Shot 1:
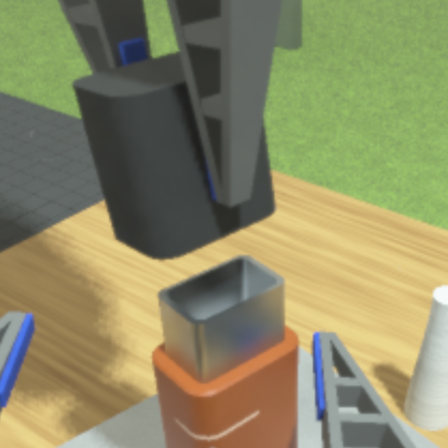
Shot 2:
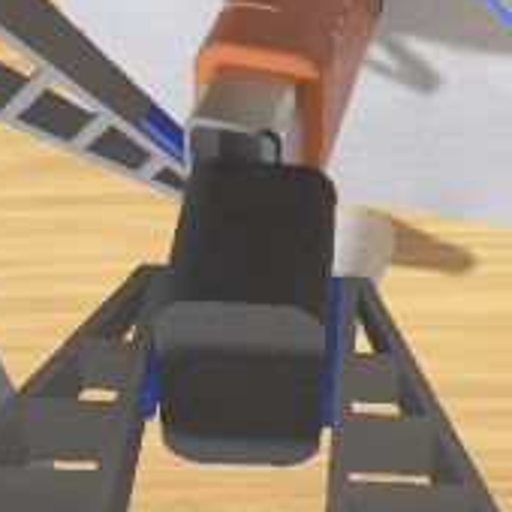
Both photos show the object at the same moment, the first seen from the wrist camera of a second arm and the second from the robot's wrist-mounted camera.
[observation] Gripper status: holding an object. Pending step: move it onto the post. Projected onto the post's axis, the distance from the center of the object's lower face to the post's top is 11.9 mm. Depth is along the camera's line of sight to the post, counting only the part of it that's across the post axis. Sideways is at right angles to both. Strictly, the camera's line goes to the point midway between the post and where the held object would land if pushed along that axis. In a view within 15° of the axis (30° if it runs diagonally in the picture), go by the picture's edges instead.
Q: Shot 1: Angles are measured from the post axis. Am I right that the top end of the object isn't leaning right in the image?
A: Yes

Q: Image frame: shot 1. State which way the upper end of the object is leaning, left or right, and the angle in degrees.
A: Left, 5.8 degrees

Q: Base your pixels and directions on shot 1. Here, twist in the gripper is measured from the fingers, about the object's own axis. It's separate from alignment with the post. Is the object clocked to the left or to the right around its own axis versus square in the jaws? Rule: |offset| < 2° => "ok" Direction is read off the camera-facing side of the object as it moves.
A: ok
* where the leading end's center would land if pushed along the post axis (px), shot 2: [280, 194]
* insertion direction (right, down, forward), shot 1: [-0.04, 0.77, 0.63]
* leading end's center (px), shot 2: [262, 243]
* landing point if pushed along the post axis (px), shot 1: [201, 271]
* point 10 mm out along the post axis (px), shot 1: [219, 245]
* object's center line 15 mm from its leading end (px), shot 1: [182, 150]
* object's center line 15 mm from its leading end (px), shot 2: [252, 311]

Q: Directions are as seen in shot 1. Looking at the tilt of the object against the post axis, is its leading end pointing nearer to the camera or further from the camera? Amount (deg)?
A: nearer, 6.2°

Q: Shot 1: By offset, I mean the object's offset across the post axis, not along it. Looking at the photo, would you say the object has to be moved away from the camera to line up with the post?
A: No
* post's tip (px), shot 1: [222, 287]
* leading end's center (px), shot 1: [197, 222]
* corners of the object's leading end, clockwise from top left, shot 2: [185, 154], [338, 165], [330, 321], [193, 313]
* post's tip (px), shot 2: [233, 186]
